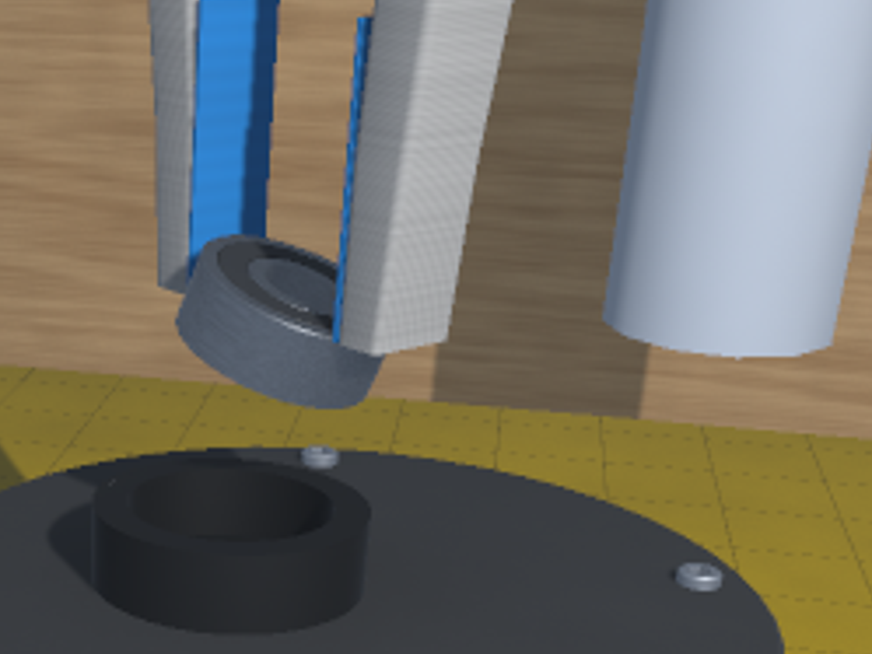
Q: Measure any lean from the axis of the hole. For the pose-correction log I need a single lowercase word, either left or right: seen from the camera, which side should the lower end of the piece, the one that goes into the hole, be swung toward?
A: right

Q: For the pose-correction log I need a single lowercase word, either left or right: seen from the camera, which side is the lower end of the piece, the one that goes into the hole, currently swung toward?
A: left

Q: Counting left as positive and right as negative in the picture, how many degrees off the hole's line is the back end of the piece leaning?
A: -18°

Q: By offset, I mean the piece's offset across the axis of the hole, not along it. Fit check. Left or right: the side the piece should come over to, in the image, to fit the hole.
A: Left

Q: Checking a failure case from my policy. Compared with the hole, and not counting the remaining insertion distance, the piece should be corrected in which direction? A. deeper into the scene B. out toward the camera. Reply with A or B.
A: B

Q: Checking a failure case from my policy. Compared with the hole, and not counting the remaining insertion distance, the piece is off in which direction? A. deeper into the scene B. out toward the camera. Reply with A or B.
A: A

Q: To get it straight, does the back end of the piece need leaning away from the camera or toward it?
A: Away from the camera

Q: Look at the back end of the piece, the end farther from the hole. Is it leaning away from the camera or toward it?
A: Toward it
